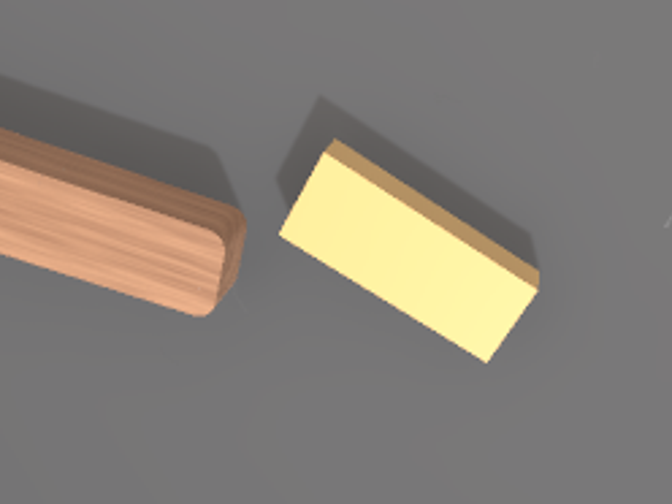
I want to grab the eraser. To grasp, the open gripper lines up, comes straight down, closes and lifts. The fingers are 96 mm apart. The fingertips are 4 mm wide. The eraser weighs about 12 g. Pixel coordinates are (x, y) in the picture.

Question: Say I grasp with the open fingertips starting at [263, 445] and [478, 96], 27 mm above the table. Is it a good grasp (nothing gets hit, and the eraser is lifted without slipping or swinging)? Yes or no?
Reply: No
